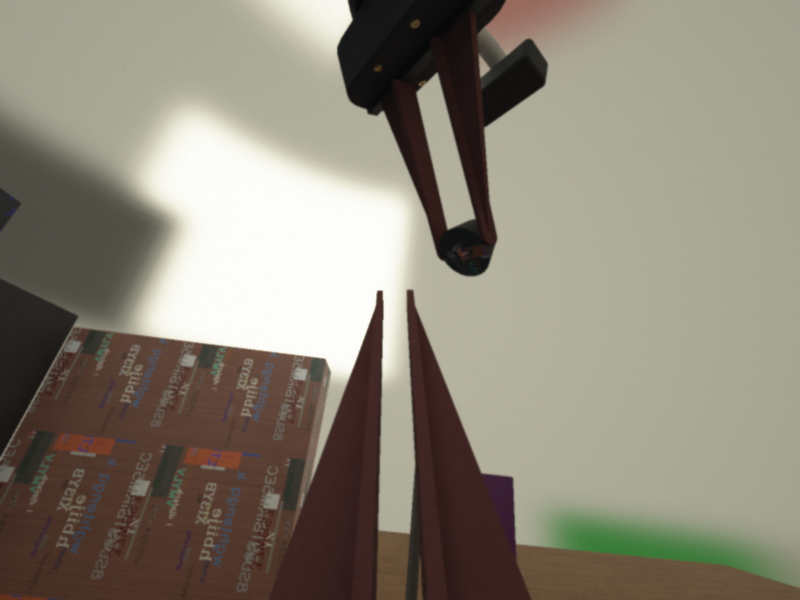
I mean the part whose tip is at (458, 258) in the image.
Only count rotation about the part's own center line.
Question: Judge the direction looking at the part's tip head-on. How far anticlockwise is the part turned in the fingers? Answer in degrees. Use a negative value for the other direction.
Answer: -8

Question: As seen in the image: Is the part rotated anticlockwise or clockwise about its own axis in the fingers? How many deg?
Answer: 8° clockwise

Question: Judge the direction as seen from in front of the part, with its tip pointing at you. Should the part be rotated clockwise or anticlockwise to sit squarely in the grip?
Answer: Anticlockwise
